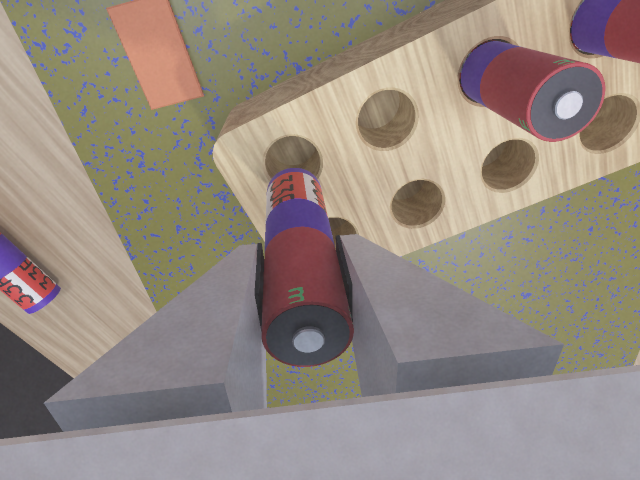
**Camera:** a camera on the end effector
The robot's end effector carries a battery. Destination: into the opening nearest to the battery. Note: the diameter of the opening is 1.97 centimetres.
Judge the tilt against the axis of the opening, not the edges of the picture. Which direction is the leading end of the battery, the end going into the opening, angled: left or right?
left
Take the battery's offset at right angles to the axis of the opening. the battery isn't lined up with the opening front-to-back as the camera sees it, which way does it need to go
forward, toward the camera
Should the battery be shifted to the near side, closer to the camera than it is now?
Yes
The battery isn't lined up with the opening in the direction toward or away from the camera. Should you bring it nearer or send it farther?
Nearer
